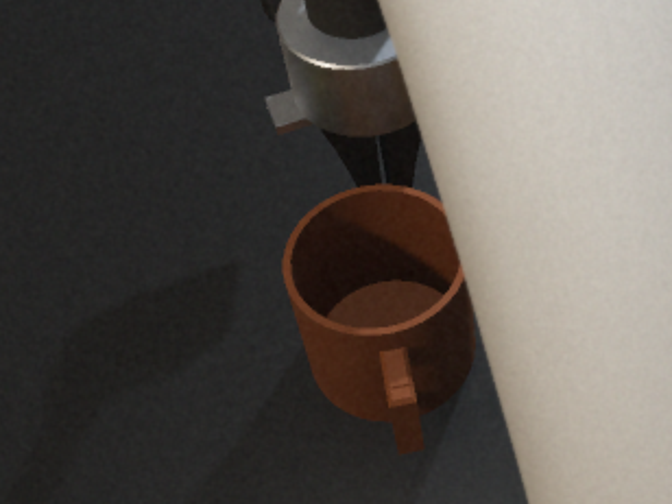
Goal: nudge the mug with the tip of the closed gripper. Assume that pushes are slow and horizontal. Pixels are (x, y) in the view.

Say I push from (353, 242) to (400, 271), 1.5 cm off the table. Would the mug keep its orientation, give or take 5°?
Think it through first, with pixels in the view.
In the view, it goes mostly right.
The center of mass is at (388, 322). Projected to the push's height, it's at (391, 341).
The push's line passes above the center of mass.
Pushing right, above the center of mass, turns it clockwise.
Answer: No
